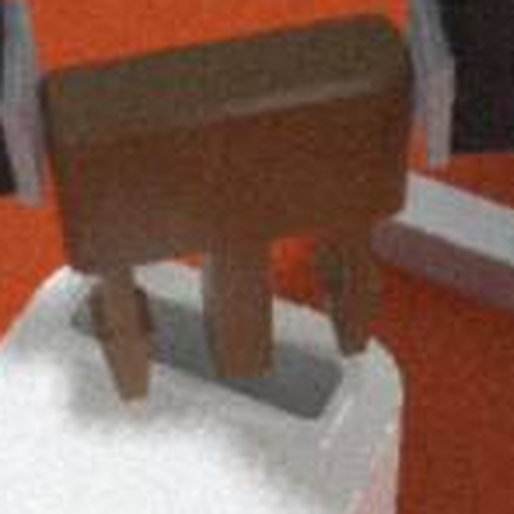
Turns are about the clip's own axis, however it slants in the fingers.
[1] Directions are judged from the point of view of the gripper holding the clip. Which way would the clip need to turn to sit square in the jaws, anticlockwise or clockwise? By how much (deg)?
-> Clockwise, 9.1 deg
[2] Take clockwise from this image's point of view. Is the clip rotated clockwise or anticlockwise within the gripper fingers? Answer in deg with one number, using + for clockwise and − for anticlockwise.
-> -9.1
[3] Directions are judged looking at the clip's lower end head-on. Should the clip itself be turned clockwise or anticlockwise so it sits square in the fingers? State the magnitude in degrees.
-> Anticlockwise, 9.1 deg
